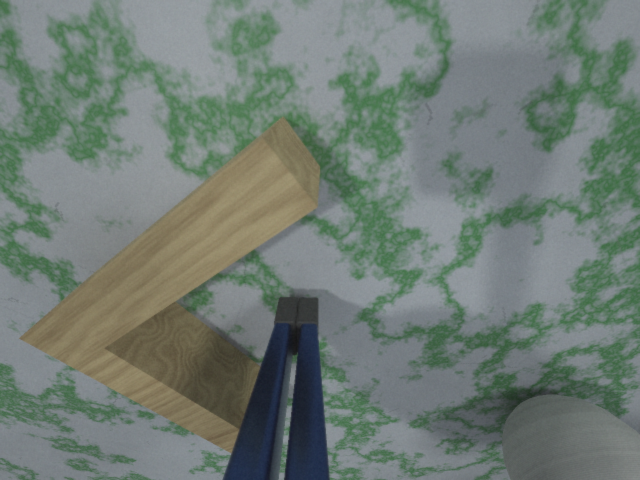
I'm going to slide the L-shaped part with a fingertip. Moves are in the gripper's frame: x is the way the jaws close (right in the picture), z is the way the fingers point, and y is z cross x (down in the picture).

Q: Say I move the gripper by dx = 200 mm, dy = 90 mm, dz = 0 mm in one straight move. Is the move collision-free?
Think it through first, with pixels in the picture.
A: Path of the gripper's tip: (299, 313) to (636, 428)
Height above the table: 8 mm to 8 mm
After 119 mm, a finger hits the ball at (550, 451).
Answer: No.

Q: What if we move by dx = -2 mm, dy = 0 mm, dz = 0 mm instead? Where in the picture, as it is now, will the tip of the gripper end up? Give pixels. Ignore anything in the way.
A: (294, 313)

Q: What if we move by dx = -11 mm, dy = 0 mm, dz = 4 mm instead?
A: (275, 307)

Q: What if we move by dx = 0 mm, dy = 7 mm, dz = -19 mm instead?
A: (296, 360)
